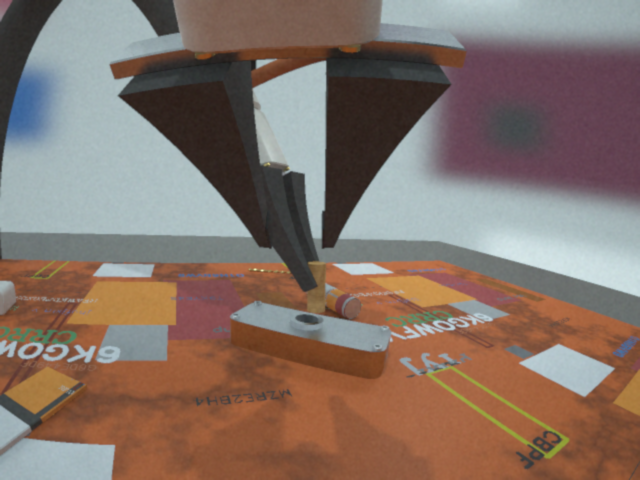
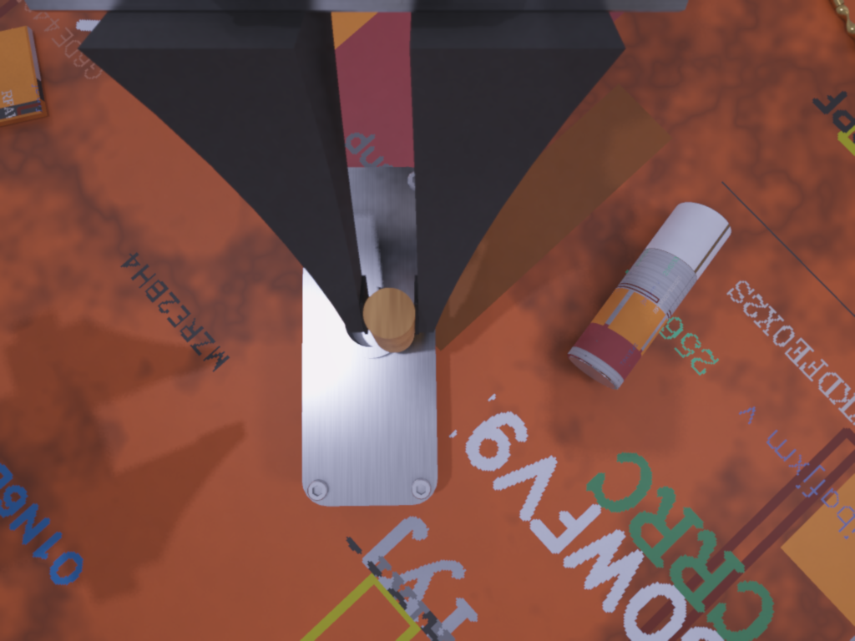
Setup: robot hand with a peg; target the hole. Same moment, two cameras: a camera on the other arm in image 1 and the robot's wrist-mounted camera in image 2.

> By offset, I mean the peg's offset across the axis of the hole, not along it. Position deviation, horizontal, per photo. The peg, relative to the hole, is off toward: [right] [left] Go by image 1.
Right

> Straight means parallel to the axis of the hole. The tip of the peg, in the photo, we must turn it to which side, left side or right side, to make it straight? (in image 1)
left

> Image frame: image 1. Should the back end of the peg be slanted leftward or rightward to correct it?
It should be slanted rightward.

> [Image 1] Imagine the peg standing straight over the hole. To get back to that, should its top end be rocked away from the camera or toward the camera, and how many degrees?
Toward the camera, 3 degrees.

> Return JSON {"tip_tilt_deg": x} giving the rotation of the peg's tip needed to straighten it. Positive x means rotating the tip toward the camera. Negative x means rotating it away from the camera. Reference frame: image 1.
{"tip_tilt_deg": -3}

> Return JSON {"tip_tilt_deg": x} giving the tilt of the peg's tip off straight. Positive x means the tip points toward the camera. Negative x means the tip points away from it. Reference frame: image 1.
{"tip_tilt_deg": 3}

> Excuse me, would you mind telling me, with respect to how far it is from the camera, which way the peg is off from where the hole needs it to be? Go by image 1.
Too far from the camera

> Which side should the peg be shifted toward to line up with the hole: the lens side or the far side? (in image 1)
the lens side
